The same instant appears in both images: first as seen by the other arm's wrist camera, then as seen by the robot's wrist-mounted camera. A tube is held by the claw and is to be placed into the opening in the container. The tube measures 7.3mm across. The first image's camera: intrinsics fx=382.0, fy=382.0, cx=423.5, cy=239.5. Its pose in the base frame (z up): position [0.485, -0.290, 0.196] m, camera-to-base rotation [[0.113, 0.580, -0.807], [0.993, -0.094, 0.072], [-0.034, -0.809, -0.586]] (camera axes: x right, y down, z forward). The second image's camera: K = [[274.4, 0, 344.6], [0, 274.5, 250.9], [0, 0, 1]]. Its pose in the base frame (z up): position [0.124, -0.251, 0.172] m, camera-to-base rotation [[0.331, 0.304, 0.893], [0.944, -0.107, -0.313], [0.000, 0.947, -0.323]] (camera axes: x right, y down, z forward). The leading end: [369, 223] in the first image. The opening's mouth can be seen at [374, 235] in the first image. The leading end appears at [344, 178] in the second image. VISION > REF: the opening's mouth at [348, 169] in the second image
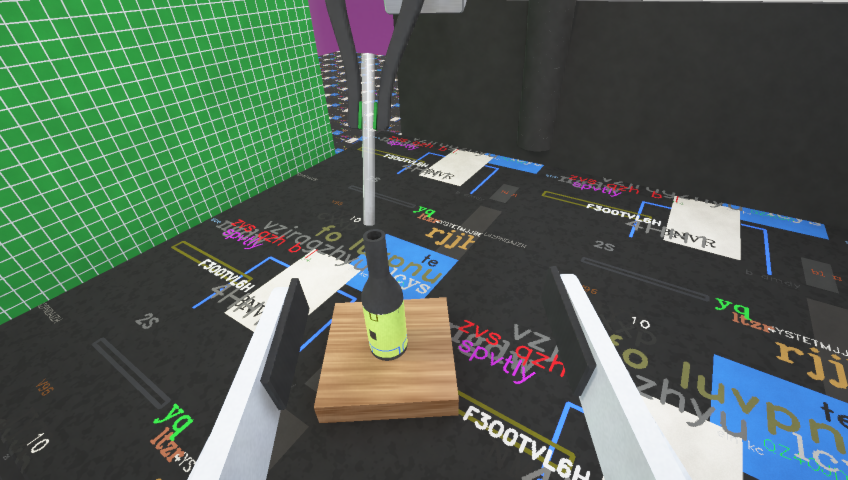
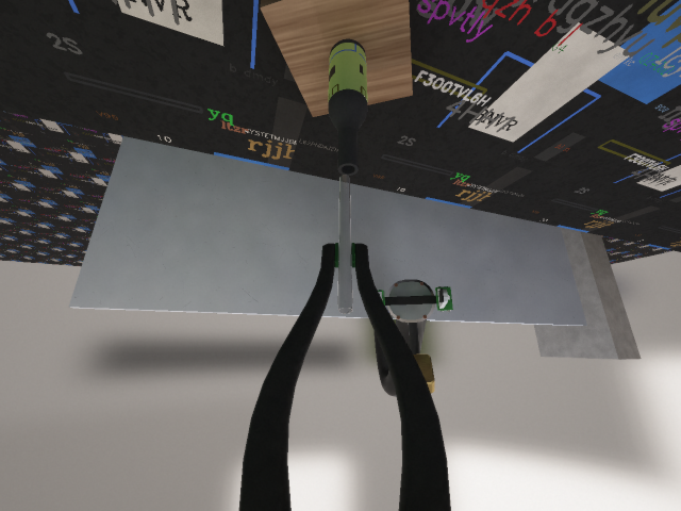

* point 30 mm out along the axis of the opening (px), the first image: [368, 194]
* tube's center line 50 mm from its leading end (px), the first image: [368, 143]
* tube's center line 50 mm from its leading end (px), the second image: [344, 234]
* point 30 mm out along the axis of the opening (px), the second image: [348, 207]
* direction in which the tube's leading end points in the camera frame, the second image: [0.00, -0.80, 0.60]
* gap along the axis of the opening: 8 mm
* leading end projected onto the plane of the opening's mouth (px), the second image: [344, 169]
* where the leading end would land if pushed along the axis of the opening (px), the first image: [370, 234]
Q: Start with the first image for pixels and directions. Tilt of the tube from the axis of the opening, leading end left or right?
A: left
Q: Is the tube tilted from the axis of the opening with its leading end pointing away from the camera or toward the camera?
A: toward
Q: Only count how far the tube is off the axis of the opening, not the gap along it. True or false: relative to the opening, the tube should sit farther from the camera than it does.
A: False
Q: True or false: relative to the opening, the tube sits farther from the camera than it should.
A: True
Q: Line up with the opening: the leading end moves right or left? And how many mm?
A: right, 2 mm
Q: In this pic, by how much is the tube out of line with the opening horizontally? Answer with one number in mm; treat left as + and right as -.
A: +2 mm
